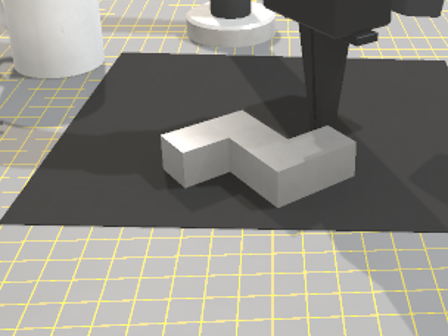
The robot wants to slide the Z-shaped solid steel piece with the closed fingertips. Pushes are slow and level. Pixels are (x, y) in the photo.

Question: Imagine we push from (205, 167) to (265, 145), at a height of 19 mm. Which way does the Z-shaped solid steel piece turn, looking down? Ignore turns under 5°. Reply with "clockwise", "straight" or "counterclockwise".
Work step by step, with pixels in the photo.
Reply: In the photo, it goes mostly right.
The center of mass is at (258, 155). Projected to the push's height, it's at (258, 147).
The push's line passes through the center of mass.
Pushing right, through the center of mass, slides it with almost no turn.
Answer: straight
